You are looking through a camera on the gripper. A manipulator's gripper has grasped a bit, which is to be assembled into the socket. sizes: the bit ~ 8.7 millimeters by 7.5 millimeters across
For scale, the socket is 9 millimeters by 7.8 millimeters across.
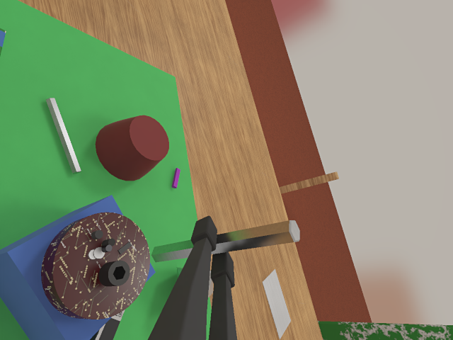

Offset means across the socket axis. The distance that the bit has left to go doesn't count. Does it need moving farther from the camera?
Yes.
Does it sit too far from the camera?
No.
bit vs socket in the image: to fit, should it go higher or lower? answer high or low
low
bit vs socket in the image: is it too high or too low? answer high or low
high
